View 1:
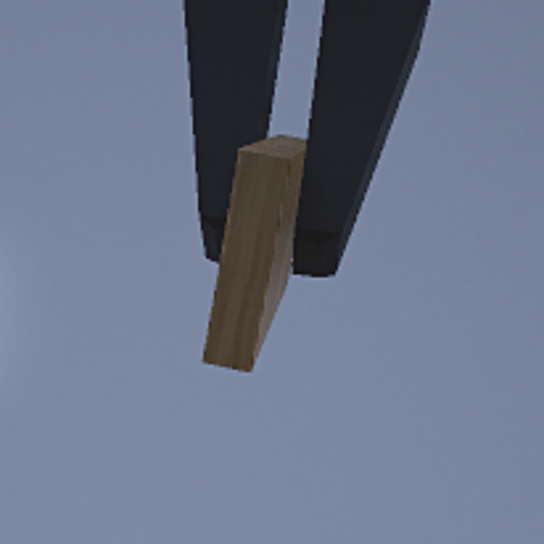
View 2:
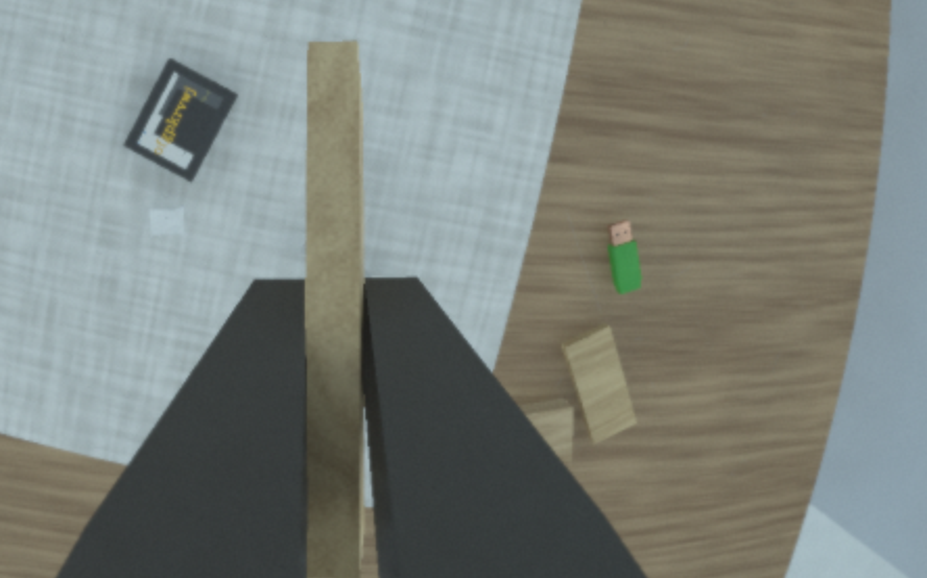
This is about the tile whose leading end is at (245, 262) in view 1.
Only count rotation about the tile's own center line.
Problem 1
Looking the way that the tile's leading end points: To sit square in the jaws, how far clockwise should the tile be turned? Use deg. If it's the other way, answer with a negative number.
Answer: 3.9

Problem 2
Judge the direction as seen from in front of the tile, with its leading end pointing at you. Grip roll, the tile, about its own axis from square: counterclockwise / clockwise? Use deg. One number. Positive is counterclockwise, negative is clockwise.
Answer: -3.9
